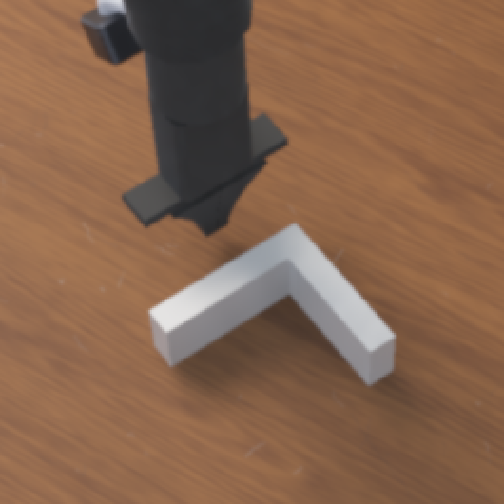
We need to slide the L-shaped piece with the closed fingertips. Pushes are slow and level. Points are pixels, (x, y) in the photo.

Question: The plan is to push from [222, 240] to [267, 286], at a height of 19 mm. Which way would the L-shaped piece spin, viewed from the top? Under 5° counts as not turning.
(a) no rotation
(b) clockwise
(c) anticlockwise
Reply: a
